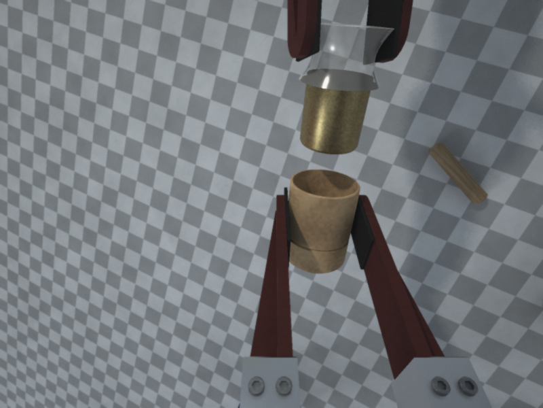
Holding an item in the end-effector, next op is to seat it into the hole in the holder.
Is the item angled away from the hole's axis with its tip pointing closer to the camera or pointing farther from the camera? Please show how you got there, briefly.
If it were straight, the item would be seen about 74° from end-on
It's seen about 69° from end-on
Its tail end leans 74 - 69 = 5° closer to the camera, so its tip points farther from the camera
Final answer: farther
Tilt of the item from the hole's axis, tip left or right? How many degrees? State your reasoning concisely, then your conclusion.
Tip at (328, 143)
50 mm back along its center line: (348, 26)
If it were straight, that would be at (345, 26)
The difference has a component of 2.9 px right
At about 2.47 px/mm, that's 2.9 / 2.47 = 1.2 mm
Its tail end leans asin(1.2 / 50) = 1° that way, so its tip points left
Final answer: 1° left
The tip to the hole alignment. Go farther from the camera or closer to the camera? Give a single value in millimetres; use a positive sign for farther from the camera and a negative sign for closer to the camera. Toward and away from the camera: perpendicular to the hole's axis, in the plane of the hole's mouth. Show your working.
Tip at (328, 143), hole at (324, 182)
Gap along the axis ≈ 18.2 mm
Pushed straight in, it lands at (323, 176)
Its miss has a component of 5.4 px farther from the camera
Scale that way ≈ 0.75 px/mm
Offset = 5.4 / 0.75 = 7.2 mm
Final answer: -7.2
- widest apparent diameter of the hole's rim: 66 px
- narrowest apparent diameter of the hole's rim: 26 px
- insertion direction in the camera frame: [-0.05, 0.87, 0.48]
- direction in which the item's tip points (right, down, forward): [-0.05, 0.83, 0.55]
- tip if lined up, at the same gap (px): (330, 147)
